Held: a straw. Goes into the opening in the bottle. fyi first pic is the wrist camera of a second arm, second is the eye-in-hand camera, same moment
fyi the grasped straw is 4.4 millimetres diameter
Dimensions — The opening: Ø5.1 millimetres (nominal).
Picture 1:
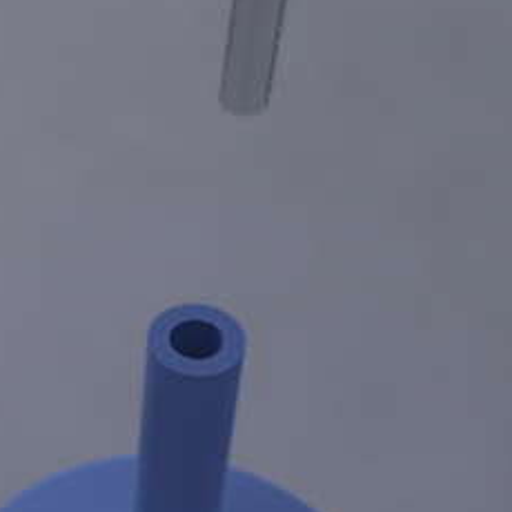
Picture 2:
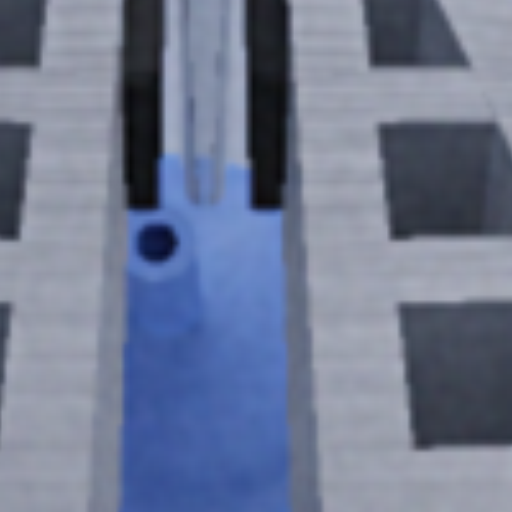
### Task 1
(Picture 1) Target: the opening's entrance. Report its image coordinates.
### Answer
(196, 339)
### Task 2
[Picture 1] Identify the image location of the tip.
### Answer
(243, 99)
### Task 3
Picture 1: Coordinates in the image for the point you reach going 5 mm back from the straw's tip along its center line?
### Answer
(251, 50)
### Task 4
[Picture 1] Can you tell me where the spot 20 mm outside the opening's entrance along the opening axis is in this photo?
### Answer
(216, 174)
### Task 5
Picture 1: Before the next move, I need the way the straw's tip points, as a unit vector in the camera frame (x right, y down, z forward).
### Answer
[-0.06, 0.60, 0.80]
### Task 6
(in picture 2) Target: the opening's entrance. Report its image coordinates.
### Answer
(156, 242)
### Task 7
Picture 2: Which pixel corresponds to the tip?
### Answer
(204, 187)
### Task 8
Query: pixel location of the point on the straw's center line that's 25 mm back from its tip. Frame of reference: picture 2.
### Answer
(204, 117)
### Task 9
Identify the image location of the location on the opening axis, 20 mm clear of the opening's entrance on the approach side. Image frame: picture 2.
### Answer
(146, 195)
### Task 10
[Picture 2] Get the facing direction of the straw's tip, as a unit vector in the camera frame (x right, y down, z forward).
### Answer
[0.00, 0.47, 0.88]
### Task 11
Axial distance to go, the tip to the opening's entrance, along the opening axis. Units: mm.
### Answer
23.3 mm
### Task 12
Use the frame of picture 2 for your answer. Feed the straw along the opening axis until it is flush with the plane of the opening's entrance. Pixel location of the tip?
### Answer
(210, 243)
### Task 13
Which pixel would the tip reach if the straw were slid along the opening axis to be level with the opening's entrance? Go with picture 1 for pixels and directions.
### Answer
(218, 295)
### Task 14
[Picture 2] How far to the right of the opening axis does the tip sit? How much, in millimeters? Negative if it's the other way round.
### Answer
6.3
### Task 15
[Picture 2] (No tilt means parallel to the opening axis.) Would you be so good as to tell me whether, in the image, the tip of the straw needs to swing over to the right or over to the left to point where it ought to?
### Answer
It needs to swing 2° over to the right.
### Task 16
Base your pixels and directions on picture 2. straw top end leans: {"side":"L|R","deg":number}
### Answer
{"side":"R","deg":2}
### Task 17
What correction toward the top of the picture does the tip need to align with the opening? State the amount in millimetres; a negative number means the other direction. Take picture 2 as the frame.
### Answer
0.1
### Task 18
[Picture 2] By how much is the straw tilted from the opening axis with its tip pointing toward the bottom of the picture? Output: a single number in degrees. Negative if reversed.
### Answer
-1
